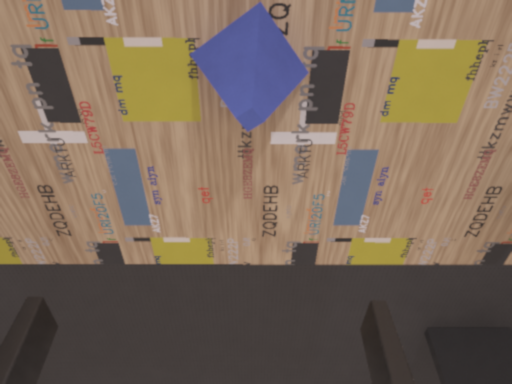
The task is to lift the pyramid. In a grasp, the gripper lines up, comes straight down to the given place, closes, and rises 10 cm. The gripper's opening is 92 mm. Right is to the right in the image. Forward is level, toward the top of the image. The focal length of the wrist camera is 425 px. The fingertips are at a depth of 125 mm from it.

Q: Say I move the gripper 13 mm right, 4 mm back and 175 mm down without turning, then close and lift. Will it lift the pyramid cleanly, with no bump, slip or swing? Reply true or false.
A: false

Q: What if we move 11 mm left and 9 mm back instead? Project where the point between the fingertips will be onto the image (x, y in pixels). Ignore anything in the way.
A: [177, 331]

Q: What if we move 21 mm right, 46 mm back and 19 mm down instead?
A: [273, 336]

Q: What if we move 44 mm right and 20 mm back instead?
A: [347, 346]

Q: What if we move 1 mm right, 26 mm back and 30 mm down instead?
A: [223, 283]

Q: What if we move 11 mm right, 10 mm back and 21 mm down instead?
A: [249, 276]

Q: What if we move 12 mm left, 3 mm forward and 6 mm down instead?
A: [172, 291]
